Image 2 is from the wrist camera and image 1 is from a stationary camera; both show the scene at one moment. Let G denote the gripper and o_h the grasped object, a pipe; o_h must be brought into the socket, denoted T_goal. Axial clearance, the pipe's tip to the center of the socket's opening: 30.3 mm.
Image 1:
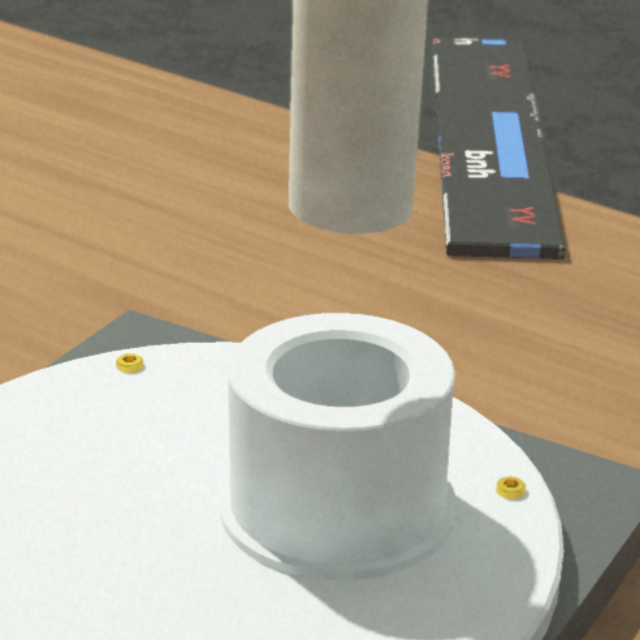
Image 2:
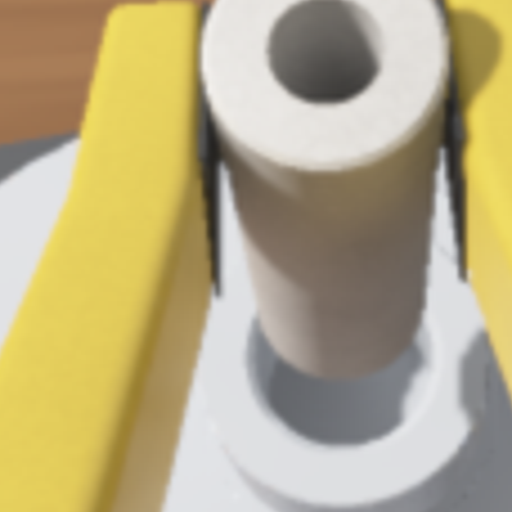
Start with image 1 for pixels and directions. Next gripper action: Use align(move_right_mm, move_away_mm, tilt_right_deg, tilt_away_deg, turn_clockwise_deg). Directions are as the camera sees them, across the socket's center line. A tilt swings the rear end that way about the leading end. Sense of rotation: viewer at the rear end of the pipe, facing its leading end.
align(-0.9, 0.2, -1, 0, 0)
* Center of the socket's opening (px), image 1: (341, 367)
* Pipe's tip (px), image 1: (350, 205)
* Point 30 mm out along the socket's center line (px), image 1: (345, 206)
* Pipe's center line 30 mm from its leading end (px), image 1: (359, 24)
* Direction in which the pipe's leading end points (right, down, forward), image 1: [-0.06, 0.82, 0.56]
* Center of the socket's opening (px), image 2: (343, 354)
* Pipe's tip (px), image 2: (341, 294)
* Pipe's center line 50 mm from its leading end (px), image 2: (332, 160)
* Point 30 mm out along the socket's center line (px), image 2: (334, 298)
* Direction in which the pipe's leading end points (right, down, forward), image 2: [0.01, 0.41, 0.91]
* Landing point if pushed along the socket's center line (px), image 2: (349, 351)
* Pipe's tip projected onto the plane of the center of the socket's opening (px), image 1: (346, 367)
